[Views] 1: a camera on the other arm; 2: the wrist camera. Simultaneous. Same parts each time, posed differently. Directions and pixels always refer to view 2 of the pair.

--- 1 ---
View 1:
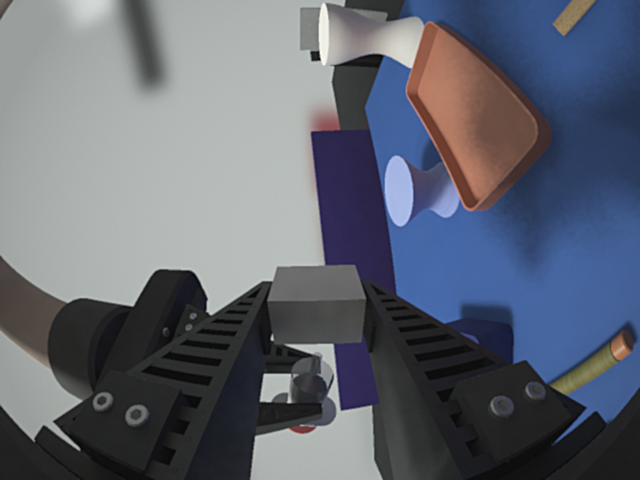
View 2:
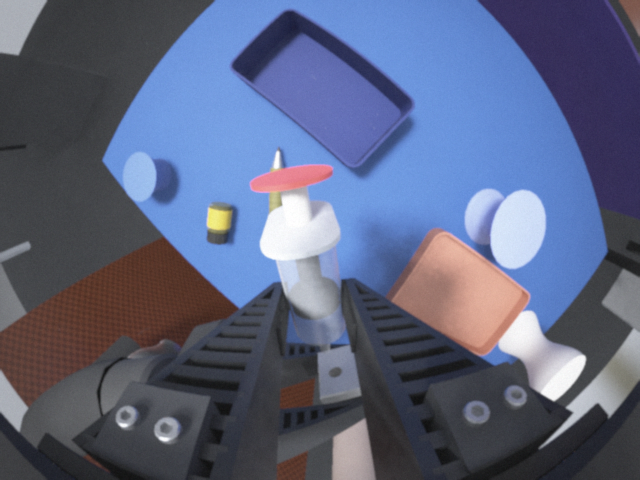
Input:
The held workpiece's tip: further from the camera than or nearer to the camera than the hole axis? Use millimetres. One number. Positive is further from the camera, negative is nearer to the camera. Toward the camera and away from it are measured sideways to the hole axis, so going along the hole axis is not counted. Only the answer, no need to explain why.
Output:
1.8

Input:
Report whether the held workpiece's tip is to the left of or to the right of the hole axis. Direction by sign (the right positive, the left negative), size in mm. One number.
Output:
-0.4

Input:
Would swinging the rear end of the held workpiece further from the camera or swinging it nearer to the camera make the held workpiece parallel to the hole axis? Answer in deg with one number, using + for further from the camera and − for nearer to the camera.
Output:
10
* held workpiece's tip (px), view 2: x=325, y=350
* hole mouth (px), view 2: x=335, y=372
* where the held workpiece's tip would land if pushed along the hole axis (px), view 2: x=333, y=369
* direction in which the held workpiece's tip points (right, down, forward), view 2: [0.14, 0.88, 0.45]

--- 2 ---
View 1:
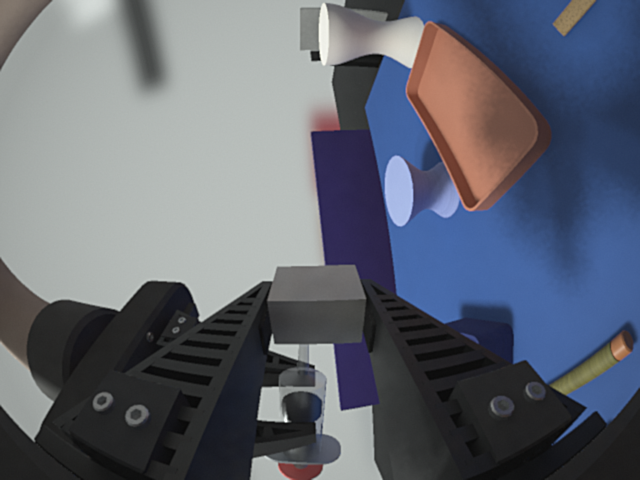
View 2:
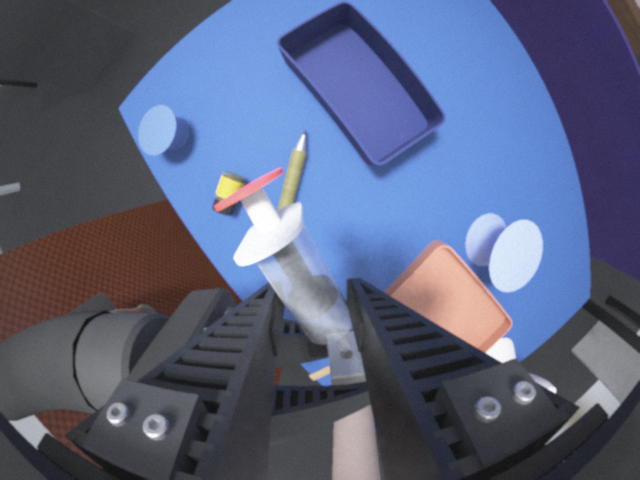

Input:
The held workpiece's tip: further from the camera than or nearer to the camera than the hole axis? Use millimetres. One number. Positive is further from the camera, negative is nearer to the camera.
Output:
-3.7

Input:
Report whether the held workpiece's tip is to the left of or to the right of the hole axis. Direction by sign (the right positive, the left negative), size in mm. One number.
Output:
-0.1

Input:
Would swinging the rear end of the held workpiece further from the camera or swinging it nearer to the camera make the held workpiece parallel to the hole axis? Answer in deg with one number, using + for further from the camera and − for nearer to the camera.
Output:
6
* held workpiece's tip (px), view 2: x=345, y=348
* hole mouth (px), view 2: x=346, y=354
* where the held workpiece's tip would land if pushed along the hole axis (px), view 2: x=346, y=359
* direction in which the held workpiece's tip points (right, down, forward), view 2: [0.43, 0.82, 0.36]
